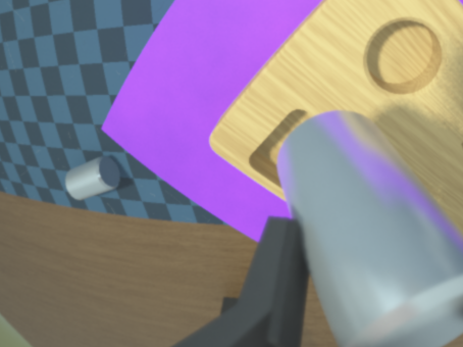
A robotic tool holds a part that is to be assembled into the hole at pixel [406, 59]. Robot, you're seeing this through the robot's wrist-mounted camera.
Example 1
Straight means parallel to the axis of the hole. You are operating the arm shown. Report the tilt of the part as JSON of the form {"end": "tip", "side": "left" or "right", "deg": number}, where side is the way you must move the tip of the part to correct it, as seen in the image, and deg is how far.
{"end": "tip", "side": "right", "deg": 13}

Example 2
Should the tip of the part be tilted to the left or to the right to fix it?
The tip should be tilted to the right.

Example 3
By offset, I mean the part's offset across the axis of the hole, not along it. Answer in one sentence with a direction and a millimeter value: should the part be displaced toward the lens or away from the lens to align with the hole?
It should be displaced 1 mm toward the lens.

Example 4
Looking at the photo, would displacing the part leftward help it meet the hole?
No

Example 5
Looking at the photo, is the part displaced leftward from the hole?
Yes

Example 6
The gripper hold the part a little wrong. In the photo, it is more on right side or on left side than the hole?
Left side

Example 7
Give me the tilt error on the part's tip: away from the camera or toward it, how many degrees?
Toward the camera, 10°
